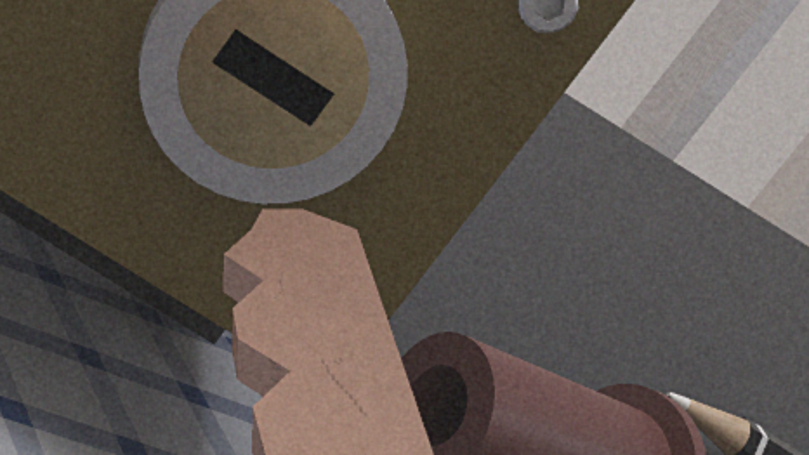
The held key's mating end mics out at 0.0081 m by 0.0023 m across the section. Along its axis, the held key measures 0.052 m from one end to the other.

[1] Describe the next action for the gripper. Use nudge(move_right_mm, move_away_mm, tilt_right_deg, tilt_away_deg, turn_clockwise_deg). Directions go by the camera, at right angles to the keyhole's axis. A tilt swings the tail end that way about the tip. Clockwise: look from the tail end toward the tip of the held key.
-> nudge(1.3, -1.8, -1, -2, 33)
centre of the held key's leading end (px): (282, 227)
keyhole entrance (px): (273, 78)
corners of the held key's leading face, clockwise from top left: (262, 209), (302, 209), (301, 244), (261, 244)
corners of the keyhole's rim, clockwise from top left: (235, 28), (334, 93), (310, 126), (211, 62)
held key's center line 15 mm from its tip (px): (309, 343)
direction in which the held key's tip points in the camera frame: [-0.03, -0.28, 0.96]
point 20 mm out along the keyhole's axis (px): (294, 174)
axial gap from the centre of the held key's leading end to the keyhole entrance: 24 mm
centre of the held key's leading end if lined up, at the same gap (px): (298, 195)
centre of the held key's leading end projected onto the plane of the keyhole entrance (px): (260, 104)
